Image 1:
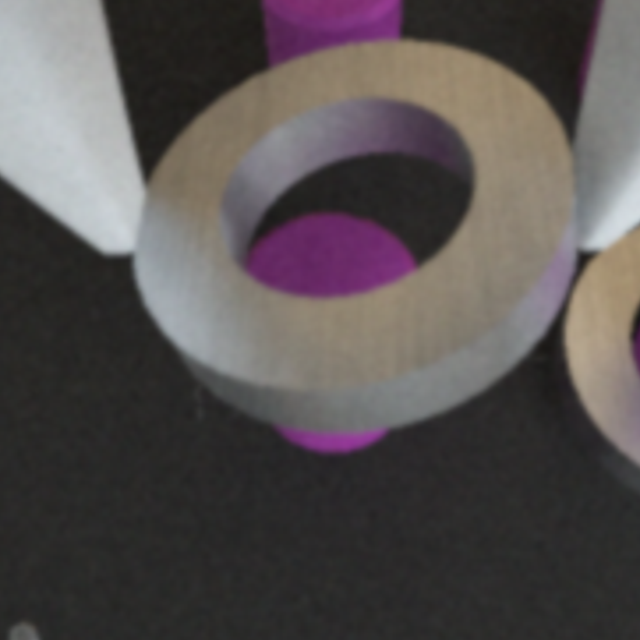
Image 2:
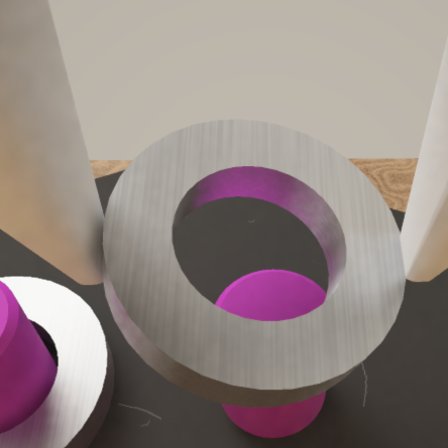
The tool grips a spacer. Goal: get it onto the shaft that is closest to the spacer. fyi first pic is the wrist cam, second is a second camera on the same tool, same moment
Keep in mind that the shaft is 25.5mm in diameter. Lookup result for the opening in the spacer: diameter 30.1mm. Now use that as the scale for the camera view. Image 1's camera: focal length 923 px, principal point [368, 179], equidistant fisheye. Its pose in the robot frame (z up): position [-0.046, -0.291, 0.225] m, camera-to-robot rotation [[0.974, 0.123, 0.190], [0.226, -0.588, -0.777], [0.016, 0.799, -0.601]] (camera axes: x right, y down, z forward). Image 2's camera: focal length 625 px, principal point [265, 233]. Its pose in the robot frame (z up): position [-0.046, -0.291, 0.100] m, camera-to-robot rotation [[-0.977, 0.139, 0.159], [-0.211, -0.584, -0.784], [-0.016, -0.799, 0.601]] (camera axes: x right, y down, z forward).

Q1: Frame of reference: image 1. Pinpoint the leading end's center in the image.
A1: [363, 242]

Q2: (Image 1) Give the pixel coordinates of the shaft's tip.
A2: [327, 283]

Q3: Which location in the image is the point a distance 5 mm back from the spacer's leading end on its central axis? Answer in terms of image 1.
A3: [354, 216]

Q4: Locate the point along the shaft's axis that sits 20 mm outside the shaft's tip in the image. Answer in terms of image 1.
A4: [322, 197]

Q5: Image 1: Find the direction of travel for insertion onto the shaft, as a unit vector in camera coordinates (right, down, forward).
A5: [-0.01, 0.60, 0.80]

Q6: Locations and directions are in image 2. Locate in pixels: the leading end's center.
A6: [249, 265]

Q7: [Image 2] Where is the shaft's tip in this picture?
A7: [274, 318]

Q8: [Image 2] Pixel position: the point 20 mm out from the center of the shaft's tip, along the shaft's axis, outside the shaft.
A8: [277, 261]

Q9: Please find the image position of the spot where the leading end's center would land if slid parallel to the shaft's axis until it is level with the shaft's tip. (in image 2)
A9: [250, 306]

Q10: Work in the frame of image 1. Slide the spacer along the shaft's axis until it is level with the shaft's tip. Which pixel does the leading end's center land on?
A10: [363, 301]

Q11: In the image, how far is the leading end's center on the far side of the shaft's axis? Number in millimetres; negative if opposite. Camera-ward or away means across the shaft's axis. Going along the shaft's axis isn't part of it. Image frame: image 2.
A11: +2.8

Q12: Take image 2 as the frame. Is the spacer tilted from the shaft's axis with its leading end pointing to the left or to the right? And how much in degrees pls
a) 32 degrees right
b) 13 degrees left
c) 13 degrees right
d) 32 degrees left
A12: b

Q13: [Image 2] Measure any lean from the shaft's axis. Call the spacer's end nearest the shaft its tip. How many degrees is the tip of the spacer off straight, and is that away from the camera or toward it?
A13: 6°, away from the camera

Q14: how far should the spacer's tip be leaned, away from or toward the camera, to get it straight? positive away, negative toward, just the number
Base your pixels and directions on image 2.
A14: -6°

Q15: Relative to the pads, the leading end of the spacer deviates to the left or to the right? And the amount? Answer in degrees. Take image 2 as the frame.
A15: left, 13 degrees
